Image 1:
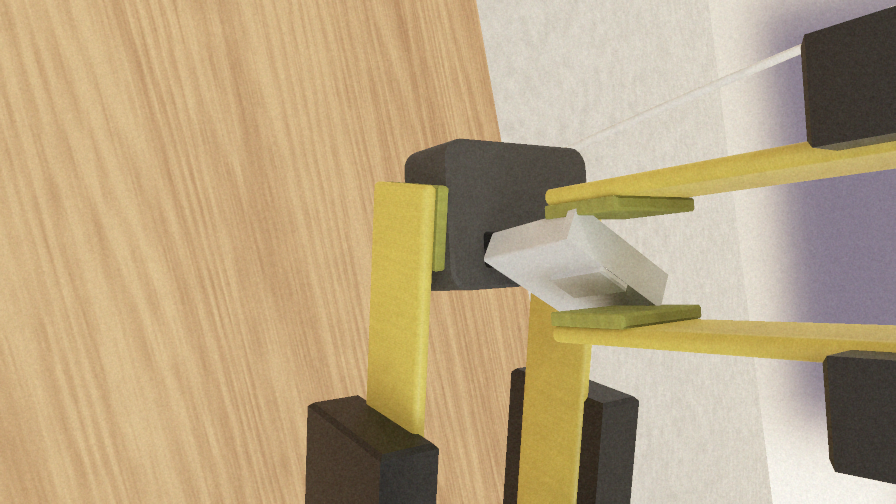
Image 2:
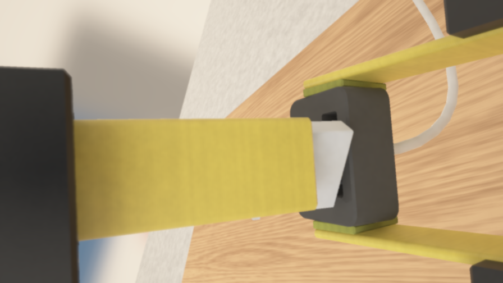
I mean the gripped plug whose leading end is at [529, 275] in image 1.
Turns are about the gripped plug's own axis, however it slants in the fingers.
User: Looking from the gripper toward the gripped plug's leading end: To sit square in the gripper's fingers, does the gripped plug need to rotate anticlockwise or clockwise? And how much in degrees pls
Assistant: 31.7° anticlockwise
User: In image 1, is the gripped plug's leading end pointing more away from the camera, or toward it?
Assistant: Away
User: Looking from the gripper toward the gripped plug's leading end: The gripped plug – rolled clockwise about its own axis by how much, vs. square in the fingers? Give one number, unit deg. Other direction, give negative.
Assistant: 31.7
